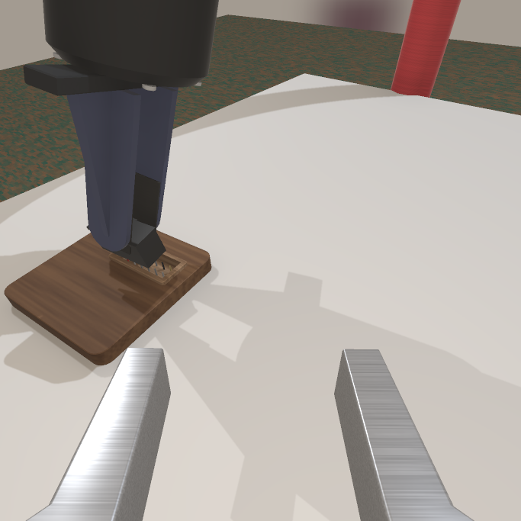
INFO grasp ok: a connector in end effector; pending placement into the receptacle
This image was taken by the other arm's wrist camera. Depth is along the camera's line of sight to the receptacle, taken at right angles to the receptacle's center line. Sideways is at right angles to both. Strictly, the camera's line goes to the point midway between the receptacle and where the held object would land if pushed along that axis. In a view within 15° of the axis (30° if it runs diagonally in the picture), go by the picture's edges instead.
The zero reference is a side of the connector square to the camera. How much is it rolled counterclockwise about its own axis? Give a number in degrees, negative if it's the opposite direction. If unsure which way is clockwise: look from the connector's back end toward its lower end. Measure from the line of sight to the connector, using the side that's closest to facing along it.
23.9
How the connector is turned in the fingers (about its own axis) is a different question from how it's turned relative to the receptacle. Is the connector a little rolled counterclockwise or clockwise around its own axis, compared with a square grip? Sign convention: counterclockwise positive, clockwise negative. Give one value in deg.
-13.1
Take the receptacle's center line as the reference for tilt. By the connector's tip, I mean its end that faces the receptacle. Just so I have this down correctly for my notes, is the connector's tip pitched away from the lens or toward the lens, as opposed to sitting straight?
Away
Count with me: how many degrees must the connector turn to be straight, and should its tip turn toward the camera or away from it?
1.9 degrees, toward the camera.
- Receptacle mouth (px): (146, 258)
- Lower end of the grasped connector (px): (133, 249)
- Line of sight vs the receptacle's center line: 52.2°
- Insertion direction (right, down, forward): [0.05, 0.73, 0.68]
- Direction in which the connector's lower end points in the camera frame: [0.20, 0.65, 0.74]
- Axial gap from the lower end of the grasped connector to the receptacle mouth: 6.5 mm
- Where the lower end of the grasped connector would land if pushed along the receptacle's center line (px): (136, 258)
